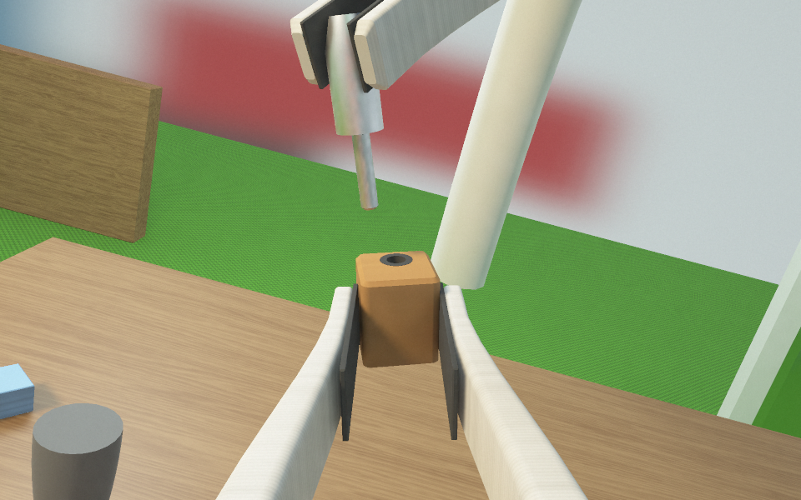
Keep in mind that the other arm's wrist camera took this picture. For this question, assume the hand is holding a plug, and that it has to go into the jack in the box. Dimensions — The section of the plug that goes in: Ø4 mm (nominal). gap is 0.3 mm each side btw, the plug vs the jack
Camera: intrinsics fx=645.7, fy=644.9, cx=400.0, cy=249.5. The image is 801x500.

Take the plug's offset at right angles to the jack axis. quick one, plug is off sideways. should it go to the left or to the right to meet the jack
to the right

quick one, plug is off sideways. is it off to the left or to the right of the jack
to the left

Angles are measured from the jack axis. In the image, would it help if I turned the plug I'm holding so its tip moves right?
No

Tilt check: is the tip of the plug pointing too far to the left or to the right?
right

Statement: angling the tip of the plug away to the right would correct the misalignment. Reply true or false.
false

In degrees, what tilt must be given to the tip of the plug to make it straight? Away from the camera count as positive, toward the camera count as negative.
+2°

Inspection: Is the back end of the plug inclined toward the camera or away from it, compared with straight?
The back end is inclined 2° away from the camera.
